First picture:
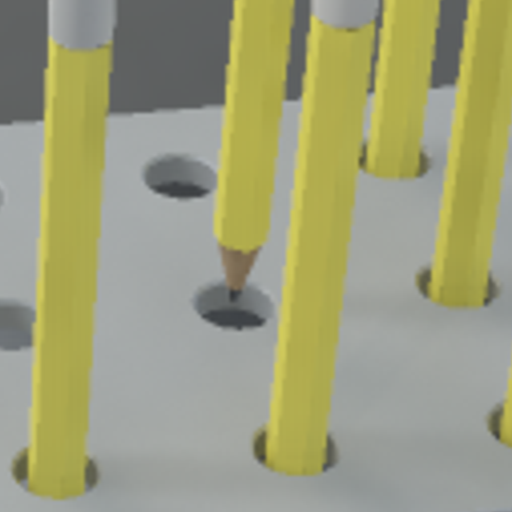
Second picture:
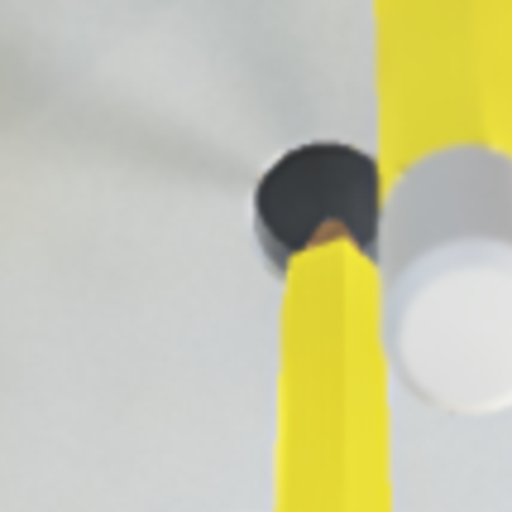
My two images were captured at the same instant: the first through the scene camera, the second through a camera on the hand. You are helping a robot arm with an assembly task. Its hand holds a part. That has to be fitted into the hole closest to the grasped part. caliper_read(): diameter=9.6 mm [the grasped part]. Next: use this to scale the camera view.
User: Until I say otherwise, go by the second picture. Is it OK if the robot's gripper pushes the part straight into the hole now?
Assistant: Yes. It's lined up and straight, so slide it straight in.
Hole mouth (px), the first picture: (235, 303)
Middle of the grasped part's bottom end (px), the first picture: (233, 300)
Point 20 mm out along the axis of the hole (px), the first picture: (244, 208)
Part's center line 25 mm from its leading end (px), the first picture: (245, 181)
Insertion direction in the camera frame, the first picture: [0.02, 0.80, 0.60]
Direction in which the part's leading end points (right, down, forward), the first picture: [0.02, 0.80, 0.60]
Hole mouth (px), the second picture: (325, 218)
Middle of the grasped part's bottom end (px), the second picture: (332, 218)
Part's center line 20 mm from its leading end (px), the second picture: (332, 324)
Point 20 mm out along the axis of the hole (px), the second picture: (324, 326)
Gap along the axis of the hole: 1 mm
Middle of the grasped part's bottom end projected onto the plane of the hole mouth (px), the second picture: (332, 212)
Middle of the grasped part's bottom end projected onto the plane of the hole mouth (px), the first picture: (233, 306)
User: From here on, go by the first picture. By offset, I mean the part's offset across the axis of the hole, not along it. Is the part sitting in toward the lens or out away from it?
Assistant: in
